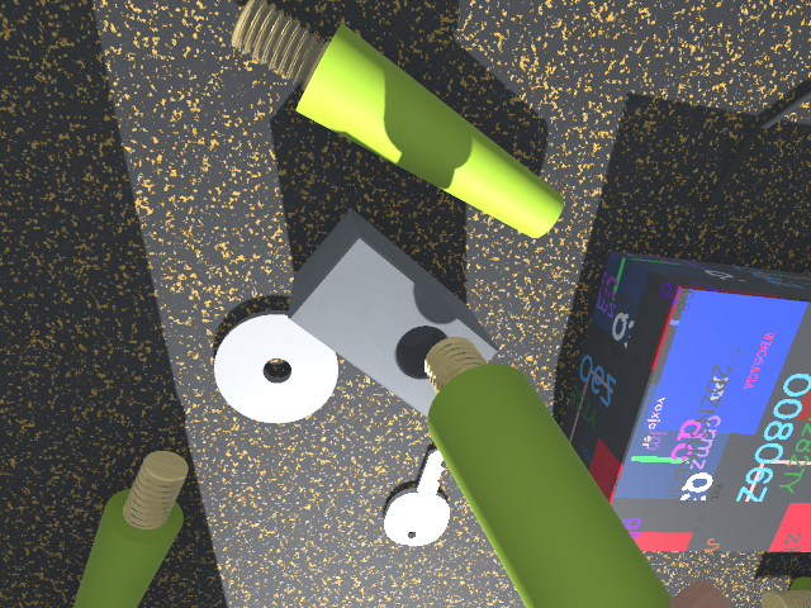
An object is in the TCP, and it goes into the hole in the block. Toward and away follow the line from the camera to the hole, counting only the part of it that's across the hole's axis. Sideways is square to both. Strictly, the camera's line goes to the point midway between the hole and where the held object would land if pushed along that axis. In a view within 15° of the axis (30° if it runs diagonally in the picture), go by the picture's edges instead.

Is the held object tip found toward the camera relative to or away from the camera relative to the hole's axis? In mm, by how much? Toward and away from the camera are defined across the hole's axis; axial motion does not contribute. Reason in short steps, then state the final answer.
Leading end at (450, 360), hole at (424, 352)
Gap along the axis ≈ 11.3 mm
Pushed straight in, it lands at (442, 343)
Its miss has a component of 0.7 px toward the camera
Scale that way ≈ 3.02 px/mm
Offset = 0.7 / 3.02 = 0.2 mm
Final answer: toward, 0.2 mm

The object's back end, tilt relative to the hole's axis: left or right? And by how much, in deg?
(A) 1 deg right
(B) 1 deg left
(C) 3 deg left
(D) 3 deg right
D

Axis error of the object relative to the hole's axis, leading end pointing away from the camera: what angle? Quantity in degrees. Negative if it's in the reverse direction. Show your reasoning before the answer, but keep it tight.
If it were straight, the object would be seen about 29° from end-on
It's seen about 39° from end-on
Its back end leans 39 - 29 = 10° away from the camera, so its leading end points toward the camera
Final answer: -10

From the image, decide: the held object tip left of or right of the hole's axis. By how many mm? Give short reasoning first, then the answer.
Leading end at (450, 360), hole at (424, 352)
Gap along the axis ≈ 11.3 mm
Pushed straight in, it lands at (442, 343)
Its miss has a component of 20.1 px right
Scale that way ≈ 3.38 px/mm
Offset = 20.1 / 3.38 = 5.9 mm
Final answer: right, 5.9 mm
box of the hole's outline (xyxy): [396, 326, 451, 377]
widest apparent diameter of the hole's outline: 56 px
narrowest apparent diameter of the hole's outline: 50 px
